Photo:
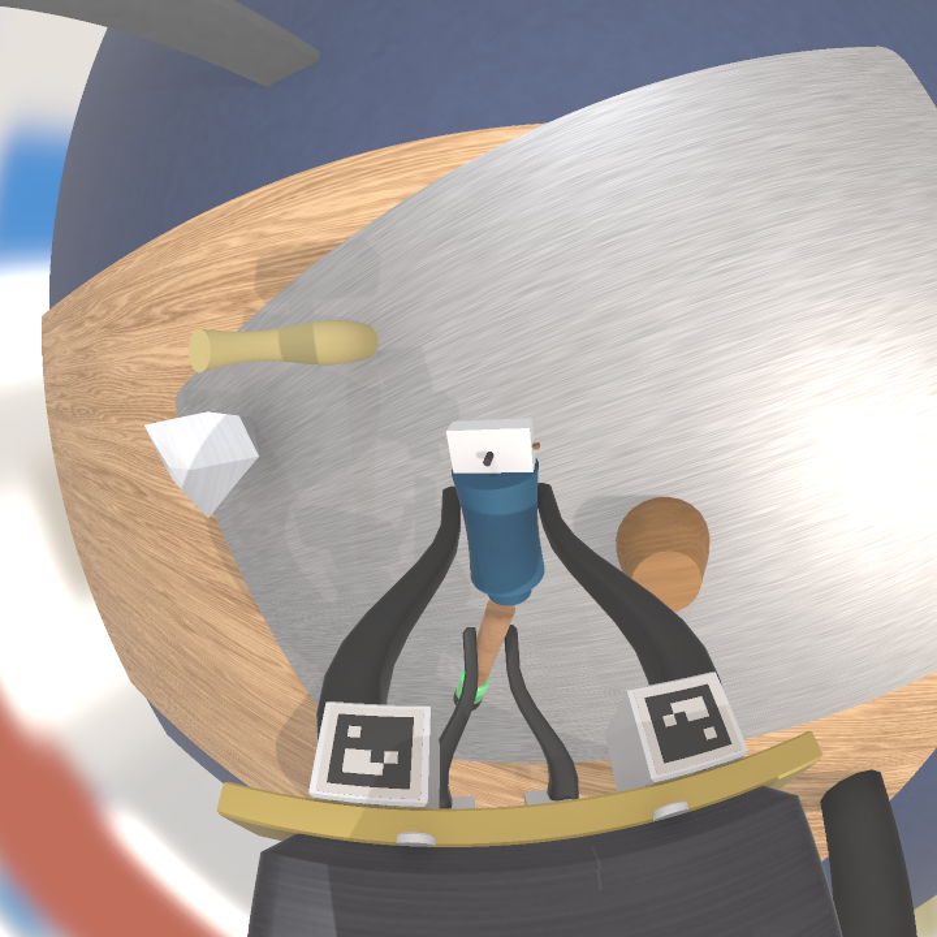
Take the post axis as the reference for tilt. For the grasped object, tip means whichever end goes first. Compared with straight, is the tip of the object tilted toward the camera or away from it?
The tip is tilted 2° toward the camera.
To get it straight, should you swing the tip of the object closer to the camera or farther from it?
farther
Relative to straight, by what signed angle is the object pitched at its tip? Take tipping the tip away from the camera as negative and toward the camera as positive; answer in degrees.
+2°
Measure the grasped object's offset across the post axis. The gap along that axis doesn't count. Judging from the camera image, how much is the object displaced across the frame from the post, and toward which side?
1 mm toward the right
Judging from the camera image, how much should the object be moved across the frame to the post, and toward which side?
1 mm toward the left
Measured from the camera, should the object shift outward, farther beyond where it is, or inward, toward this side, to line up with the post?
Outward
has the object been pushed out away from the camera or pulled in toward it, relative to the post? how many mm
pulled in toward the camera, 1 mm
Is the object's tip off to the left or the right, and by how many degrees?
The right, 18°
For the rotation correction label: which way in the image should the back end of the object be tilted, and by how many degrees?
Right, 18°
